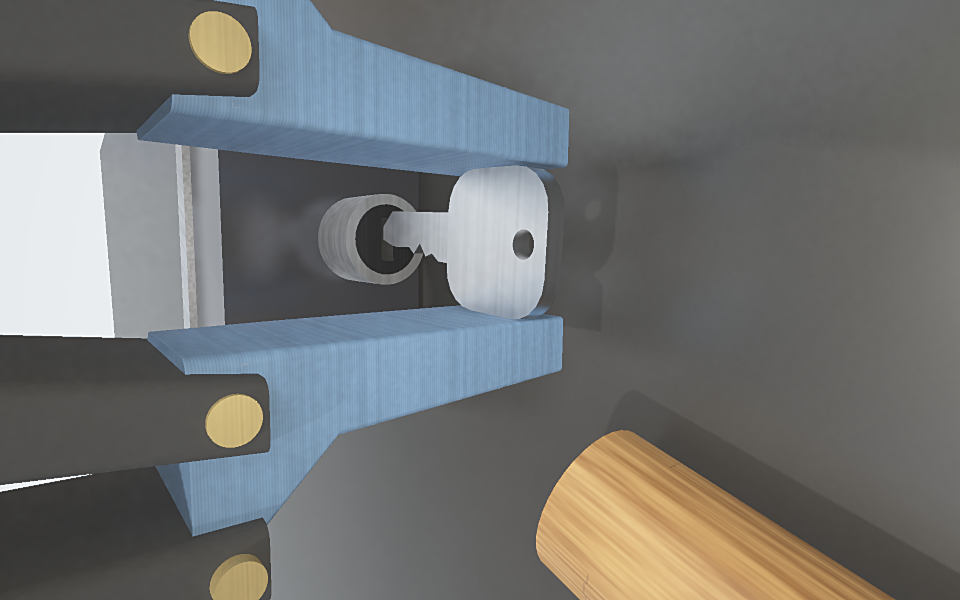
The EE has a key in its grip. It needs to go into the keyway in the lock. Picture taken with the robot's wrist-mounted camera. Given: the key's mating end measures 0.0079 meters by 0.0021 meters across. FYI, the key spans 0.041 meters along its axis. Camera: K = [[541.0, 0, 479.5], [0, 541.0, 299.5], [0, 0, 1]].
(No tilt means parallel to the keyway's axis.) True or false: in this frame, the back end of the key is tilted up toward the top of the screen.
False

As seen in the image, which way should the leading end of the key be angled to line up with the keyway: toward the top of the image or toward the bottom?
bottom

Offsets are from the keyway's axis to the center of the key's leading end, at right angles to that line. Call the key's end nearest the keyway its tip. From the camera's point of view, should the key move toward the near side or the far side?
Toward the far side.

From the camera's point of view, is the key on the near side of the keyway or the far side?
The near side.

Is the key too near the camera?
Yes

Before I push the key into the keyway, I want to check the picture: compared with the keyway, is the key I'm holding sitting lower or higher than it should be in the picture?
higher

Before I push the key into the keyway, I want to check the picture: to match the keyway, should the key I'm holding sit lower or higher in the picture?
lower
